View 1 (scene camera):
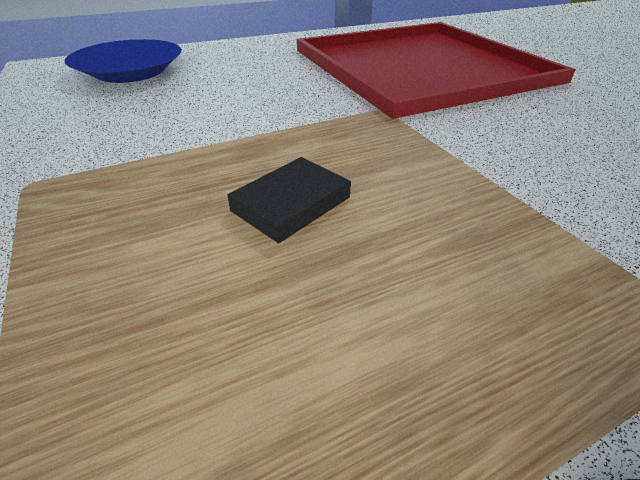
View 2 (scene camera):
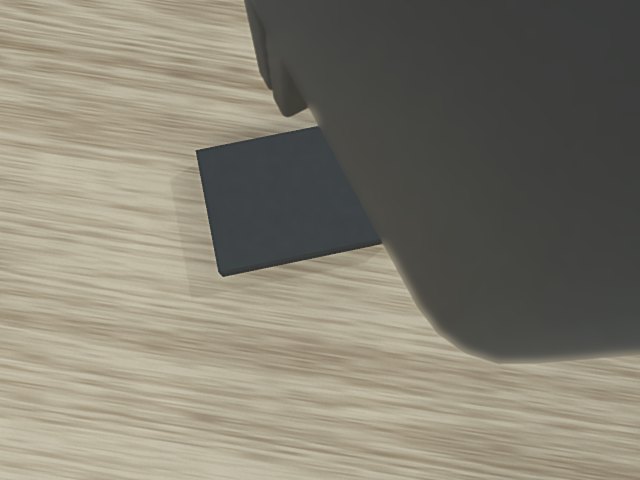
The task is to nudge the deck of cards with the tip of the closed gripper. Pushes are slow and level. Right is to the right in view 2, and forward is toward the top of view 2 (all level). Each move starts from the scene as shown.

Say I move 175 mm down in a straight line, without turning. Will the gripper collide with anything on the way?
No.

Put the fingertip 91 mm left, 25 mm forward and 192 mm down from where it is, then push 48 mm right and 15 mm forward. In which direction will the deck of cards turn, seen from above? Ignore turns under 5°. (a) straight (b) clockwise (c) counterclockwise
b

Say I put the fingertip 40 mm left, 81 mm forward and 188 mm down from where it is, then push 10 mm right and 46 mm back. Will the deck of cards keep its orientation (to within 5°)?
No.
